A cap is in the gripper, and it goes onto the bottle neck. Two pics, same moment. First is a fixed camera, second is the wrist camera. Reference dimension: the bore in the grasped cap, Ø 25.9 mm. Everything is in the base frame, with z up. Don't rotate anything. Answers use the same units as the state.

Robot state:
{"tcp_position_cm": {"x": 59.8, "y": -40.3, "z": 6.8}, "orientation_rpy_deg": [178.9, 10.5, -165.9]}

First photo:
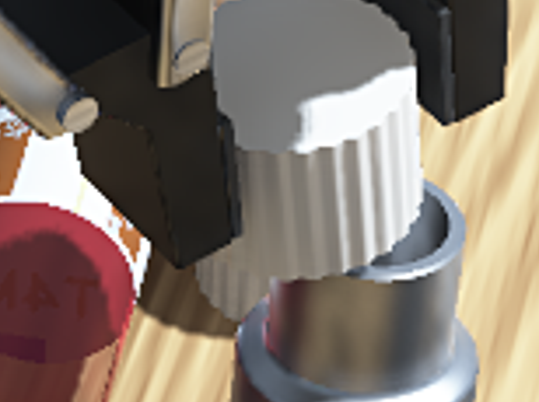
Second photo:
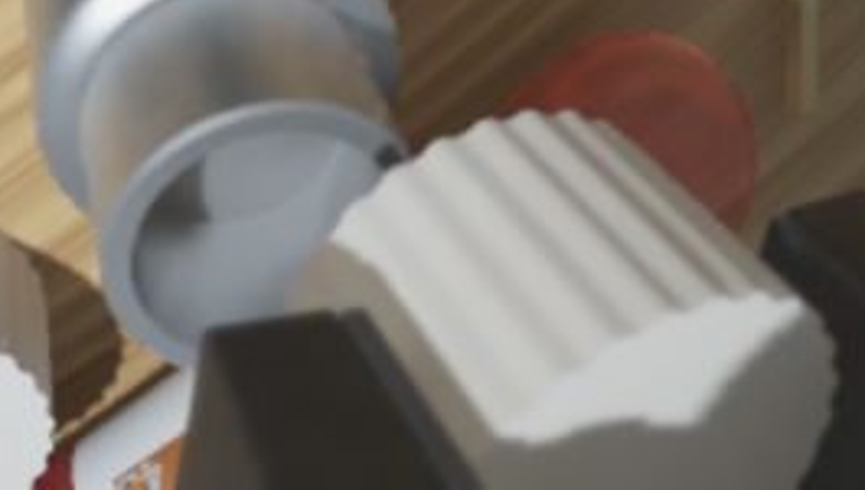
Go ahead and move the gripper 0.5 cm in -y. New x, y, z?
{"x": 59.8, "y": -40.8, "z": 6.8}
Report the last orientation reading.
[178.9, 10.5, -165.9]
